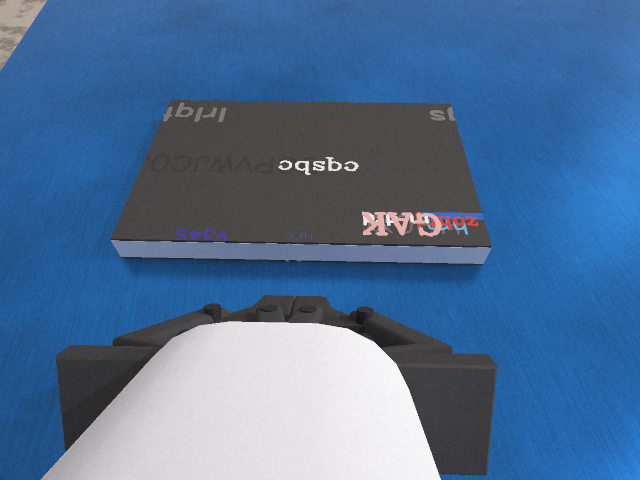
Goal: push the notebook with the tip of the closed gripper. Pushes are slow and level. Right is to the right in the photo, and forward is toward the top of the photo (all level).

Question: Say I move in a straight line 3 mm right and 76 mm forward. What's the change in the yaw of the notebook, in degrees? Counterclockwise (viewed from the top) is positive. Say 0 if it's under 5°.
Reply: 0
